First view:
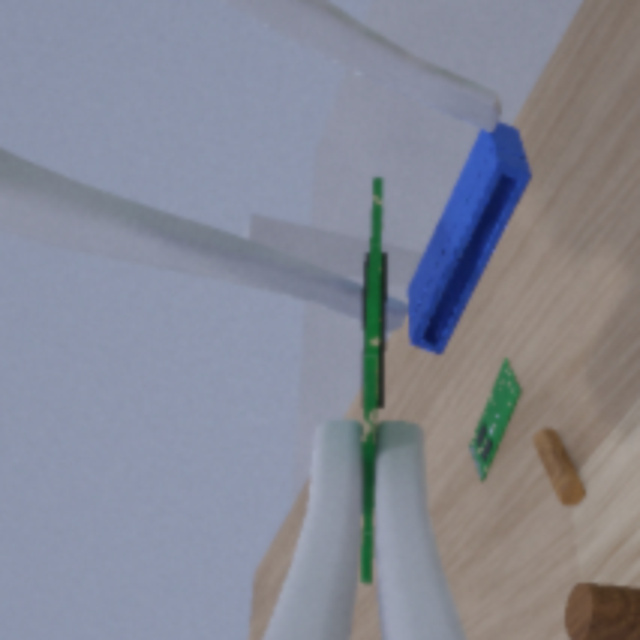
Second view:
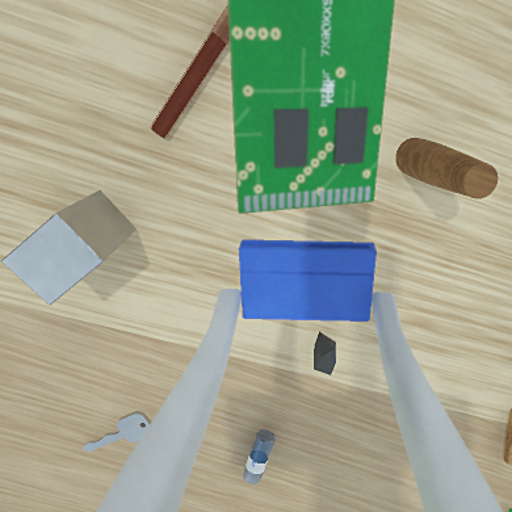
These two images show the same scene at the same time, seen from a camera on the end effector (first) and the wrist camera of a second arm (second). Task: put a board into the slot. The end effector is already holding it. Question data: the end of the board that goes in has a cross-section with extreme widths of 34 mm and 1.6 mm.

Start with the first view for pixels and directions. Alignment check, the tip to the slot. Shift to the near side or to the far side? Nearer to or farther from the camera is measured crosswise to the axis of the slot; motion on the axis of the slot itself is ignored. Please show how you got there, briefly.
The first view: tip at x=376, y=273, slot at x=467, y=264
The second view: tip at x=308, y=206, slot at x=307, y=244
Let g be the gap along the axis, d the offset away from the first view's camera, and s the offset to the right in the first view
s ≈ -16.1 mm
In the first view it looks -1.0 mm out along the axis: 0.44 g + 0.89 d + 0.08 s = -1.0
In the second view it looks 9.0 mm out along the axis: 0.93 g + 0.17 d + 0.34 s = 9.0
Solving: g = 17.0 mm, d = -8.1 mm
Answer: far side
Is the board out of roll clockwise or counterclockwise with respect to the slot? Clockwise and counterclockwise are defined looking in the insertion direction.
counterclockwise
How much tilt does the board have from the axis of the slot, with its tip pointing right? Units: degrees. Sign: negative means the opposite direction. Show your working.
Tip at x=376, y=273
50 mm back along its center line: x=369, y=446
If it were straight, that would be at x=374, y=445
The difference has a component of 4.5 px left
At about 7.58 px/mm, that's 4.5 / 7.58 = 0.6 mm
Its back end leans asin(0.6 / 50) = 1° that way, so its tip points right
Answer: 1
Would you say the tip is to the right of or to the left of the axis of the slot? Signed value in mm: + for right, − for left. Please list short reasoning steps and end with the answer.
Tip at x=376, y=273, slot at x=467, y=264
Gap along the axis ≈ 17.2 mm
Pushed straight in, it lands at x=377, y=231
Its miss has a component of 88.3 px left
Scale that way ≈ 5.49 px/mm
Offset = 88.3 / 5.49 = 16.1 mm
Answer: -16.1
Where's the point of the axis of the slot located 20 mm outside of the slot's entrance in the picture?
x=474, y=317
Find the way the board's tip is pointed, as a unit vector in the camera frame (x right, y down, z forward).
[0.03, -0.61, 0.79]
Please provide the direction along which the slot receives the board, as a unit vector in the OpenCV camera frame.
[0.02, -0.61, 0.79]
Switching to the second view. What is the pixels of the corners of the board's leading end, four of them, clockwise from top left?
x=237, y=211, x=371, y=199, x=373, y=201, x=239, y=214
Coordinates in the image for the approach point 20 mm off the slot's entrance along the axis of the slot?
x=309, y=175
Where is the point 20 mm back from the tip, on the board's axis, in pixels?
x=311, y=116
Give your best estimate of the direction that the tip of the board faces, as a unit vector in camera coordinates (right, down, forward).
[-0.03, 0.86, 0.51]
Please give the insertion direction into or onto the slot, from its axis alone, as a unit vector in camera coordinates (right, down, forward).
[-0.02, 0.86, 0.50]
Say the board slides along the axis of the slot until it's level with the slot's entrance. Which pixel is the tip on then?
x=307, y=271
